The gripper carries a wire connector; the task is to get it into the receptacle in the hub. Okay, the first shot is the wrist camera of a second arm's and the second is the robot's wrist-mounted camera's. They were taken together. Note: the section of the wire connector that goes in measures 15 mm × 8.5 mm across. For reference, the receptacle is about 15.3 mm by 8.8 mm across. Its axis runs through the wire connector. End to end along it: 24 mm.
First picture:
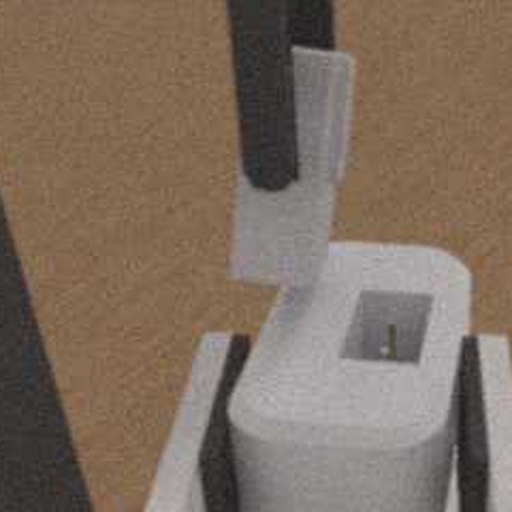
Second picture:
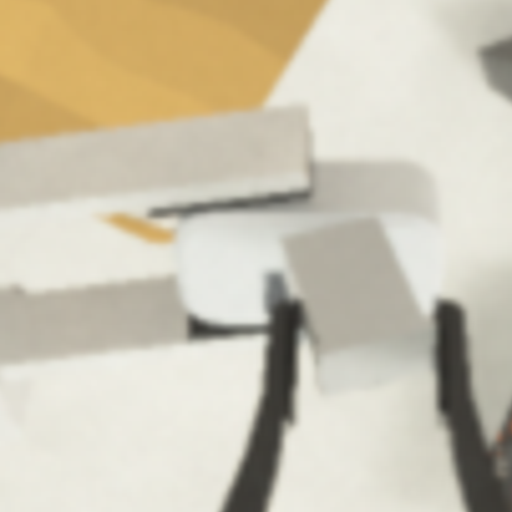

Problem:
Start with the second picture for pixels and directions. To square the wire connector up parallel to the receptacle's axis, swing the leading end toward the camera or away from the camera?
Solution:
Away
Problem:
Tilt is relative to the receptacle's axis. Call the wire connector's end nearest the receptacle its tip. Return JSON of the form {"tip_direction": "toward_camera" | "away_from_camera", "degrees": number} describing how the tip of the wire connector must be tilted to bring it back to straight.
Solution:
{"tip_direction": "away_from_camera", "degrees": 4}
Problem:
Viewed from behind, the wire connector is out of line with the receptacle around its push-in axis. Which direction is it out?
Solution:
Counterclockwise
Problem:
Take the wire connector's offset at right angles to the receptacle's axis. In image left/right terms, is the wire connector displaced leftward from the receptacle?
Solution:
No
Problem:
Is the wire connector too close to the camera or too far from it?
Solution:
Too close
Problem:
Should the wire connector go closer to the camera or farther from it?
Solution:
Farther
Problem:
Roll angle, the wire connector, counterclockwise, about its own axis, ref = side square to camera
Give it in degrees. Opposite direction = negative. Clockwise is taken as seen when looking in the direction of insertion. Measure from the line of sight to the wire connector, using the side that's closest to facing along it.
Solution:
-13
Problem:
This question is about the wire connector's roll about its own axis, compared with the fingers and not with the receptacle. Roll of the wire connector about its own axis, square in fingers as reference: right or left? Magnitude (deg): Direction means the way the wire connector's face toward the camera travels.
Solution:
Left, 2°
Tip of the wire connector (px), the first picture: (281, 270)
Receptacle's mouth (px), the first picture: (388, 325)
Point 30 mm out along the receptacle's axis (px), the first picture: (385, 55)
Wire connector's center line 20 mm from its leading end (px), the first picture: (297, 89)
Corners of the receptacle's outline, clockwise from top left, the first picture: (361, 289), (434, 294), (418, 364), (337, 358)
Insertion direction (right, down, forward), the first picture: [-0.01, 0.81, 0.59]
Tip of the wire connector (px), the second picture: (329, 245)
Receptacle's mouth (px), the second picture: (308, 292)
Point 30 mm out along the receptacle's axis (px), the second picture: (300, 433)
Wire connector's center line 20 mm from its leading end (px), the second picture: (369, 341)
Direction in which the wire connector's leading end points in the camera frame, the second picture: [-0.30, -0.70, 0.65]
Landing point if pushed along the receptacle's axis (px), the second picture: (330, 228)
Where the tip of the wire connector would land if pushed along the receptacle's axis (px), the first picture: (283, 301)
